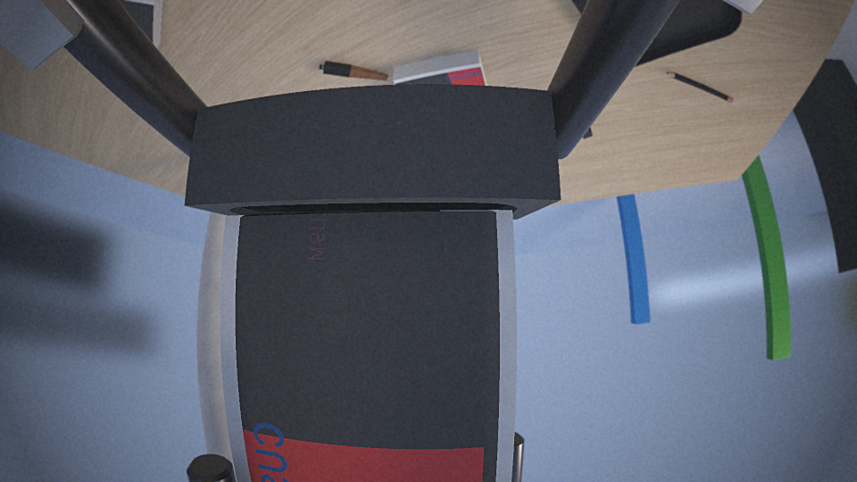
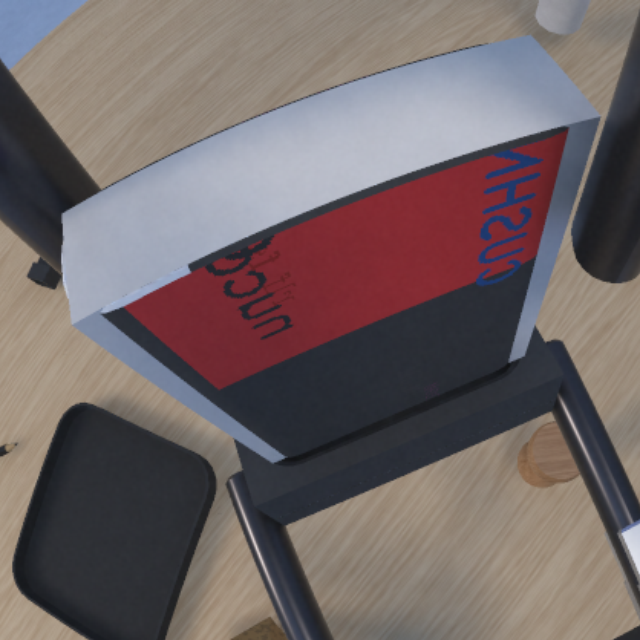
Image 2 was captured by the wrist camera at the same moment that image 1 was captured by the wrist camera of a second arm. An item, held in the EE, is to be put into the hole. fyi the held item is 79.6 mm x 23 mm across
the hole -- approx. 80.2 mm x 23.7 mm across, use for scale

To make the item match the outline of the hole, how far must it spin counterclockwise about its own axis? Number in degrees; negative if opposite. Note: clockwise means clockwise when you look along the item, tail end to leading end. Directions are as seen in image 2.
0
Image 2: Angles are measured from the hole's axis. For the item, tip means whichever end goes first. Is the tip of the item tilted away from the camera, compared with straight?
Yes
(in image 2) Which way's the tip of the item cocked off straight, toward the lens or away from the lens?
Away
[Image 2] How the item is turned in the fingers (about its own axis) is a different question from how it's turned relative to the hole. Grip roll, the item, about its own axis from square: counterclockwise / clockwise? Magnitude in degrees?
23° counterclockwise
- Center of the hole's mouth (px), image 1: (366,211)
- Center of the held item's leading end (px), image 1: (366,220)
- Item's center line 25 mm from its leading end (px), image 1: (364,310)
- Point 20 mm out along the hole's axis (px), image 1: (365,282)
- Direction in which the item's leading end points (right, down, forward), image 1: [-0.01, -0.99, 0.17]
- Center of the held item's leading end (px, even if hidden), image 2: (383,377)
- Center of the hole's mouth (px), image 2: (384,381)
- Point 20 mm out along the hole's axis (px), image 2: (374,348)
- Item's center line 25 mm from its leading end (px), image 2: (372,344)
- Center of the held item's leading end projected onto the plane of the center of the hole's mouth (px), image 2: (385,381)
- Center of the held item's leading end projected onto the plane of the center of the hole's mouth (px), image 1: (366,211)
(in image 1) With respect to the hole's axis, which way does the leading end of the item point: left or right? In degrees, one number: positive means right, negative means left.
1
